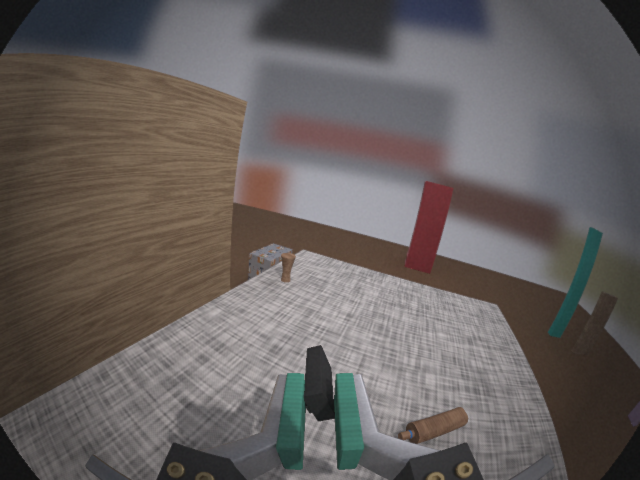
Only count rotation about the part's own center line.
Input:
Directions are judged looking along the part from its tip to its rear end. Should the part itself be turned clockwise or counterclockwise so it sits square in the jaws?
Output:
Counterclockwise
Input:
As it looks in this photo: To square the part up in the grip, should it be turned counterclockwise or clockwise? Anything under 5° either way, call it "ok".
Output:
Clockwise
